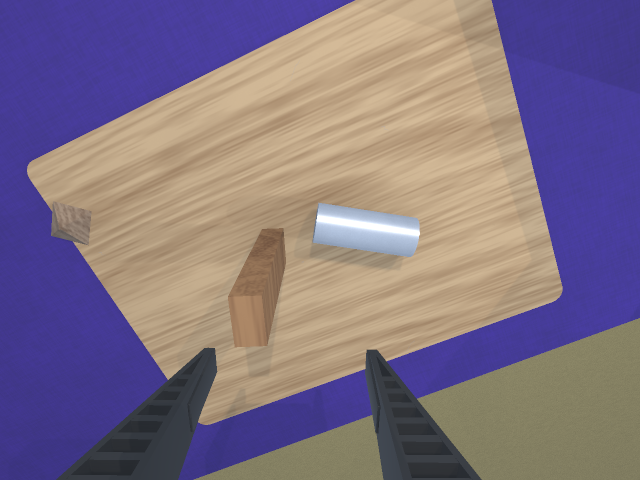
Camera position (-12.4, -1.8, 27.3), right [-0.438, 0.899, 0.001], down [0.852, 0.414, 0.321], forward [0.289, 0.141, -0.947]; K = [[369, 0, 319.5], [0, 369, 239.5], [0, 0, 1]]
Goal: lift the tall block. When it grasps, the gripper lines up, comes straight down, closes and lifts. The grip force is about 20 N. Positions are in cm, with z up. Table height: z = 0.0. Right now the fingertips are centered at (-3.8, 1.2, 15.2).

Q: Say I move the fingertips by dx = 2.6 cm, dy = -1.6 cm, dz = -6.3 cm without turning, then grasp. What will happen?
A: It's held firmly, and lifts cleanly.

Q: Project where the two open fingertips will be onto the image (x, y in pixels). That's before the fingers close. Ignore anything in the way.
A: (203, 314) and (306, 315)

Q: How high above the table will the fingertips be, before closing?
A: 8.9 cm
